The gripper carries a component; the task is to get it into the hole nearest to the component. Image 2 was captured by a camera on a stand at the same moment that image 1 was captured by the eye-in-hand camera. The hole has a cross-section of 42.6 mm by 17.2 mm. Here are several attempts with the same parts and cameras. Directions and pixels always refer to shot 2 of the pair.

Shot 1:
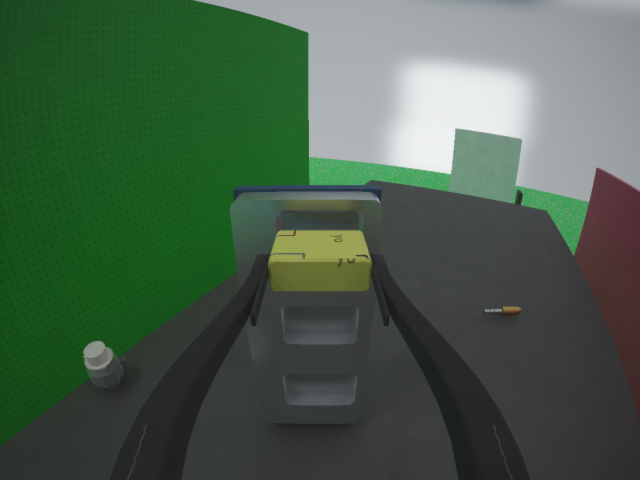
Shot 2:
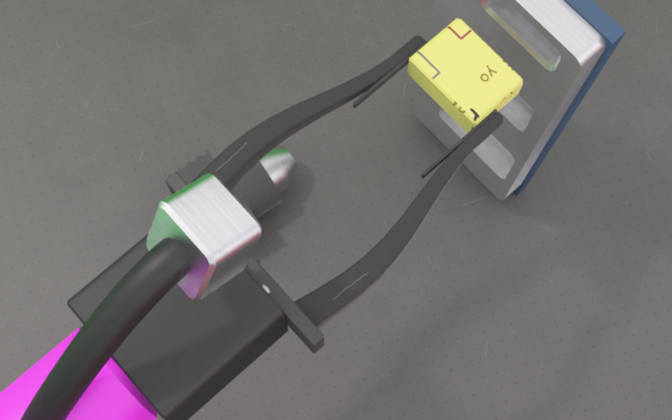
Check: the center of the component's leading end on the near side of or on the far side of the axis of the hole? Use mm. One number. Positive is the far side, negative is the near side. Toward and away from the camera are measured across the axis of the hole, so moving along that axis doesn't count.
0.0
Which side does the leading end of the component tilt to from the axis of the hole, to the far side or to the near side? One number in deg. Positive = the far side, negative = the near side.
0
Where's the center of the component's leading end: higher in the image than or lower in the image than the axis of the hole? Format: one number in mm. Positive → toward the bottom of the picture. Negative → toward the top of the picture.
0.0
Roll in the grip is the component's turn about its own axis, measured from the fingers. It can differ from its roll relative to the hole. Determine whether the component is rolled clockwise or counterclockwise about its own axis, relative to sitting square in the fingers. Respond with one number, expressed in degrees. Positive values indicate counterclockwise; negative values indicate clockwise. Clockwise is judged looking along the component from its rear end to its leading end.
0
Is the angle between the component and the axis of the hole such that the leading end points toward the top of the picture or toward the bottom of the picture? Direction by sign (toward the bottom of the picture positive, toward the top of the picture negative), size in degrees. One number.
0
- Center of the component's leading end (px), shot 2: (488, 55)

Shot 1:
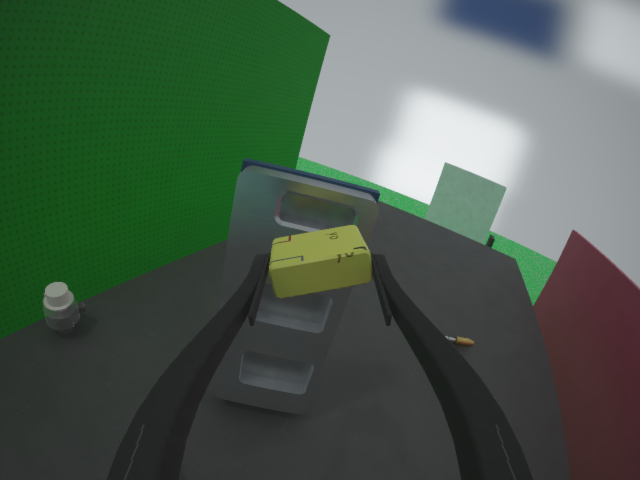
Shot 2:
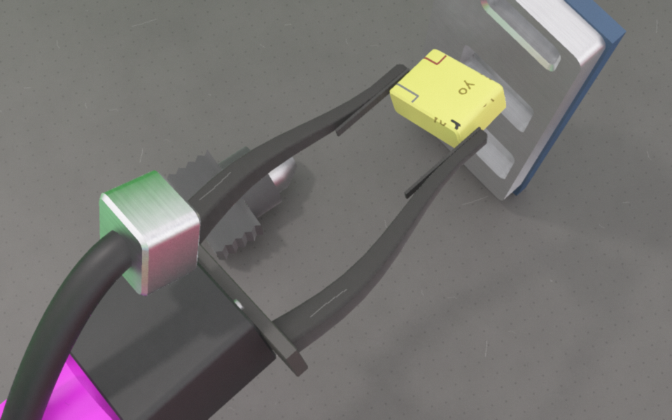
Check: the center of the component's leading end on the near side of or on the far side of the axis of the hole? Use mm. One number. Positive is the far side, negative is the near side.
3.5
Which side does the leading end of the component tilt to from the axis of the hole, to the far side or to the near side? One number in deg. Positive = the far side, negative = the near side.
3
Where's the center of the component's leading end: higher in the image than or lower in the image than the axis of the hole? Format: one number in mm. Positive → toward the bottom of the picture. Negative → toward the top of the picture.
1.9
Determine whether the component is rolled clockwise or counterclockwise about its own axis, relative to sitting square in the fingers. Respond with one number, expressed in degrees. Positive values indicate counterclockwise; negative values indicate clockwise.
9
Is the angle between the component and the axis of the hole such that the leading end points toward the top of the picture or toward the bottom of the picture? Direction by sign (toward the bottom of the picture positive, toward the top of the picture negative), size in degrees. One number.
-3
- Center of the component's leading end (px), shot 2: (470, 76)

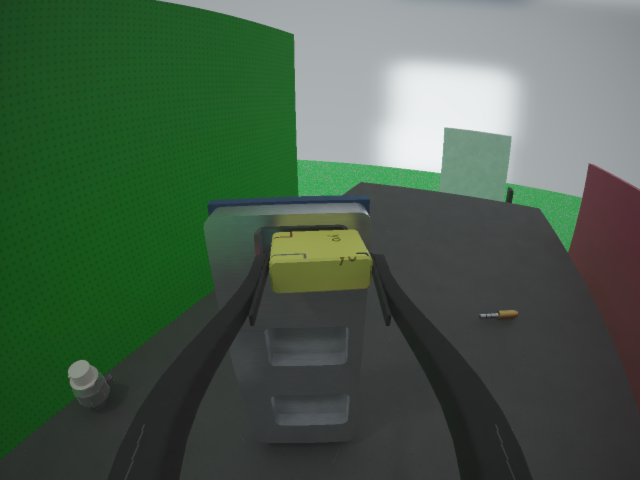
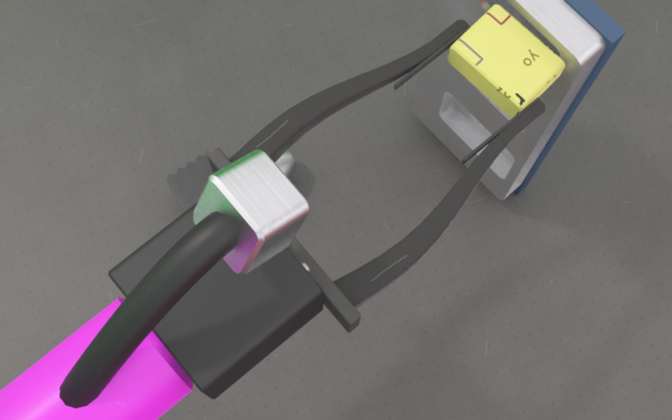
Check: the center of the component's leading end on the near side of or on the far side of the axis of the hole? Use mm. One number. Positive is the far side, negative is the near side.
-2.3
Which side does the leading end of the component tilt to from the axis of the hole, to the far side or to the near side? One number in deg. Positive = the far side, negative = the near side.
1
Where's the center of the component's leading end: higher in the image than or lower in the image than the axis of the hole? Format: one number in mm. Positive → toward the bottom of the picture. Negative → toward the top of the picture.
6.1
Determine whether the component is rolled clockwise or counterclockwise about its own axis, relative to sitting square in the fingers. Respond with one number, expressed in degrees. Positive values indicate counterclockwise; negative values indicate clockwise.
0
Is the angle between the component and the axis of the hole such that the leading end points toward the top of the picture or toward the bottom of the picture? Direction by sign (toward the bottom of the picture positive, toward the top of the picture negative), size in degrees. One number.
-3
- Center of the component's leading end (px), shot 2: (528, 39)

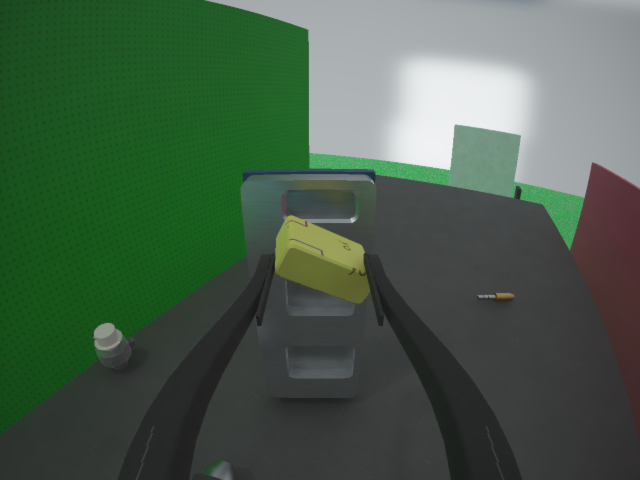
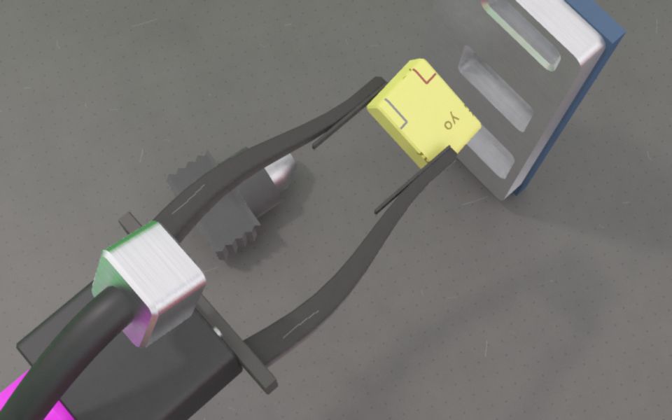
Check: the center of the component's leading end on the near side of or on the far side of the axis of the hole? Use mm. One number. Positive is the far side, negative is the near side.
3.0
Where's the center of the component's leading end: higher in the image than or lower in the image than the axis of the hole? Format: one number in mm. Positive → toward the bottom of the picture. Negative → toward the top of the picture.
0.5
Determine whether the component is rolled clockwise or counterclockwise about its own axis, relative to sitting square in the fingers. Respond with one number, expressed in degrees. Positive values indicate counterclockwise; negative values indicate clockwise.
-27
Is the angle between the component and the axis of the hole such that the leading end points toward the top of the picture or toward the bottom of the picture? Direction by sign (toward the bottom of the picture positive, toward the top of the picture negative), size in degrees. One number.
-6
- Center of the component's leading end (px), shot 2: (446, 92)

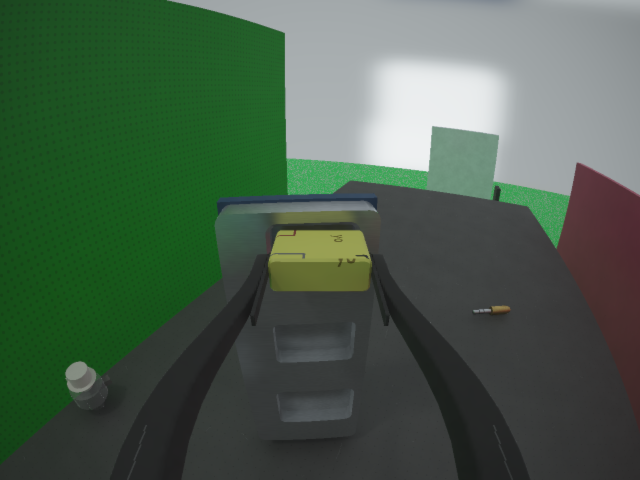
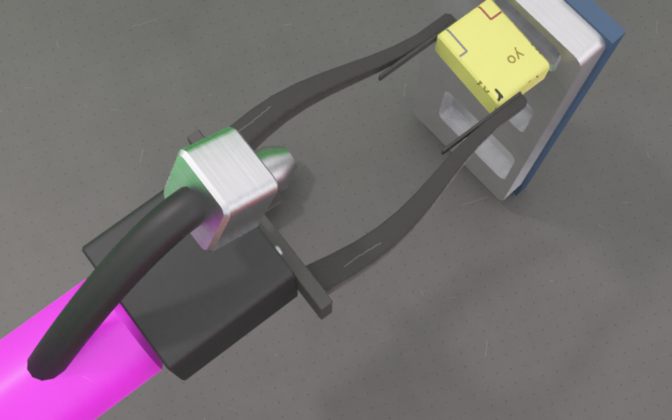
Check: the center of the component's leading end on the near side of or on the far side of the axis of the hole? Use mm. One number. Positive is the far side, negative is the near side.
-1.9
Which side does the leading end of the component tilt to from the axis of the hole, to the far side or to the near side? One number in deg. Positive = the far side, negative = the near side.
-1
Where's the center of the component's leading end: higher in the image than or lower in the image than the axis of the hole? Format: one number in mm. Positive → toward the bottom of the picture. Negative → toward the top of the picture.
2.5
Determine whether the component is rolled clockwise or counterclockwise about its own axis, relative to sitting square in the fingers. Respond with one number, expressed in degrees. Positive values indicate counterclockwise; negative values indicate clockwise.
0
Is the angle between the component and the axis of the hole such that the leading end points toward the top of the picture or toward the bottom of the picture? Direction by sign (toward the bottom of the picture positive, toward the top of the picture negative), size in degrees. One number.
4
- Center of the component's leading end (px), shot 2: (517, 38)

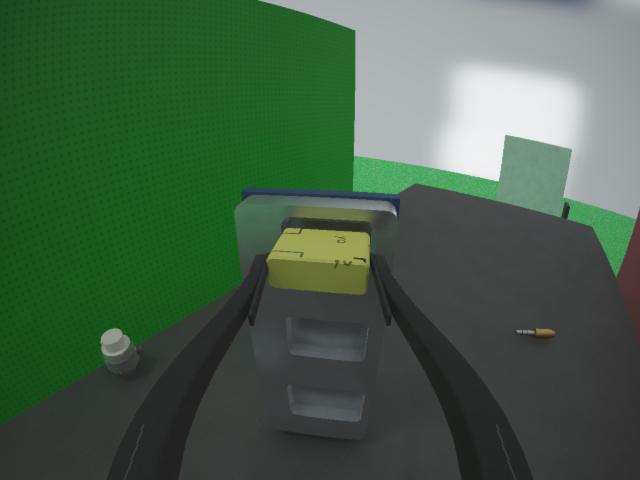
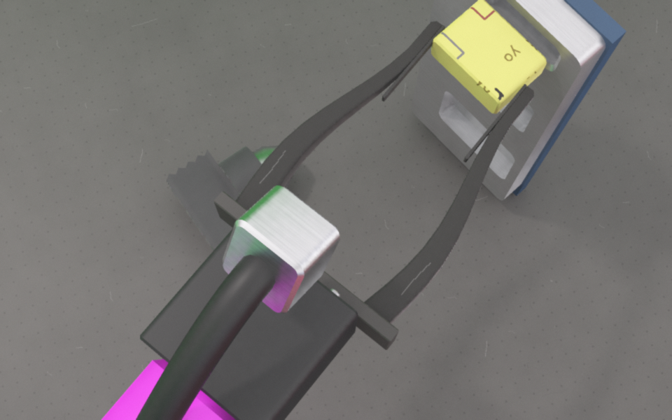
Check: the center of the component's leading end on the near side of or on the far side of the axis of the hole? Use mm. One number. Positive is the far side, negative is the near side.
0.6
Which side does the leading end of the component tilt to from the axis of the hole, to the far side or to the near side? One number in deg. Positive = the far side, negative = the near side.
0
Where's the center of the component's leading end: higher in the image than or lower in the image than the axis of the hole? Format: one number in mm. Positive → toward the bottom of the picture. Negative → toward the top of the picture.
0.1
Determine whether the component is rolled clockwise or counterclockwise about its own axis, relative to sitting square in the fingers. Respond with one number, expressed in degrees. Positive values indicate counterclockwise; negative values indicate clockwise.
0
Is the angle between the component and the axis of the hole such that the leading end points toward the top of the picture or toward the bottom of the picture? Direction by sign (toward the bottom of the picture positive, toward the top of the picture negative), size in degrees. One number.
-1
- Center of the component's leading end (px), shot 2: (511, 35)
